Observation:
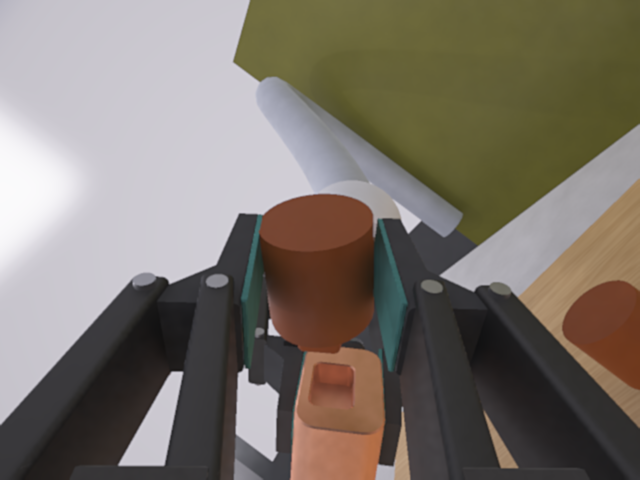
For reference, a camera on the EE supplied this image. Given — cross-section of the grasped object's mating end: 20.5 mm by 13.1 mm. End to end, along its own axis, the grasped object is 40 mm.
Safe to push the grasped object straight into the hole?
No. Tilt the grasped object's back end 7° right and 7° to the far side, pivoting on its tip. Roll it 5° counterclockwise, as seen from its back end. Shift the grasped object 4.5 mm right and 4.7 mm to the far side. Then slide it straight in.

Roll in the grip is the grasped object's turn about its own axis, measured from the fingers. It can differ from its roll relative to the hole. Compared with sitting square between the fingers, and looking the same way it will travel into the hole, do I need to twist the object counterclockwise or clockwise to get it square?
counterclockwise

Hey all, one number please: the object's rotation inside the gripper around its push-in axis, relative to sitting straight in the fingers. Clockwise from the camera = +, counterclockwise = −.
12°

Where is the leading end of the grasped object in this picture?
[324, 331]

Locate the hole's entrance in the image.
[332, 383]

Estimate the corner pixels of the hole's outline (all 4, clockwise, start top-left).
[315, 361], [354, 366], [353, 409], [308, 403]

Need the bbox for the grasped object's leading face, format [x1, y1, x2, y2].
[298, 311, 347, 354]

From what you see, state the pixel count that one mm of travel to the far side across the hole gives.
1.9

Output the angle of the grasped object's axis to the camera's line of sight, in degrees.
49°

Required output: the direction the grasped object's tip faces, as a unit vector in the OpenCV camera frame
[0.06, 0.87, 0.48]

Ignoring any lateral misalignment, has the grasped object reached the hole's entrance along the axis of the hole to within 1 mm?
No

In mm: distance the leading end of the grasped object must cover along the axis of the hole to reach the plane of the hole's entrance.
24.4 mm

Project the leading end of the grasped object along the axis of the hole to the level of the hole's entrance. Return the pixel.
[319, 391]
